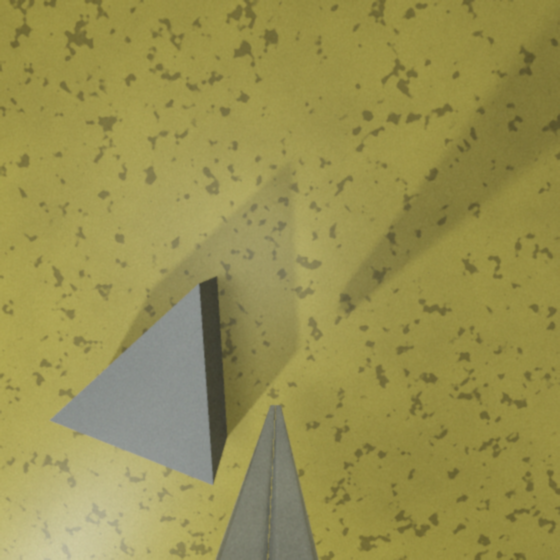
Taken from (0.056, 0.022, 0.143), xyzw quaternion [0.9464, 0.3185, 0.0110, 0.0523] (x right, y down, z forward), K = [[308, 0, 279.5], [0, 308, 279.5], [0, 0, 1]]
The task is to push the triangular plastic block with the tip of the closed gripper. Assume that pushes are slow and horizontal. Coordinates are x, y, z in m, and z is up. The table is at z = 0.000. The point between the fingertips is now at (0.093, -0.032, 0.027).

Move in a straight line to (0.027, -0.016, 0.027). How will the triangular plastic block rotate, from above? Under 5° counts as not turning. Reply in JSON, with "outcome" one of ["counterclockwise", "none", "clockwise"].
{"outcome": "counterclockwise"}

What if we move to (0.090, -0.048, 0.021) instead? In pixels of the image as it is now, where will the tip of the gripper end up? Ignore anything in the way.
(248, 429)

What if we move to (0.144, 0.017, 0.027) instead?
(455, 394)

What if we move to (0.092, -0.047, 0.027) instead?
(250, 440)

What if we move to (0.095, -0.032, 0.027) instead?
(280, 416)

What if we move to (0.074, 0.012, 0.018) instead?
(304, 293)
